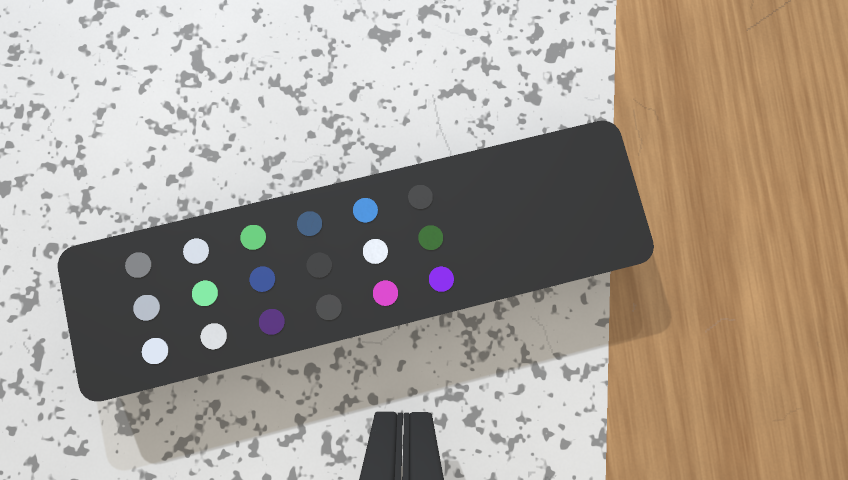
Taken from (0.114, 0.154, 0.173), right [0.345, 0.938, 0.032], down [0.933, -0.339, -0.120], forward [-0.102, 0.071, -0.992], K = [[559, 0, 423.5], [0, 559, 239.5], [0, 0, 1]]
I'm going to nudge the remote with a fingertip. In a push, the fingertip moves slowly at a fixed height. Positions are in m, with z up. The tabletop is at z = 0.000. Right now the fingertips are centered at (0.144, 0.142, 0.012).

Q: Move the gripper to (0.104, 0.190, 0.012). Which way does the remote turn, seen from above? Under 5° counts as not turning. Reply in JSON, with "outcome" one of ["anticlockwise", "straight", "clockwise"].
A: {"outcome": "anticlockwise"}
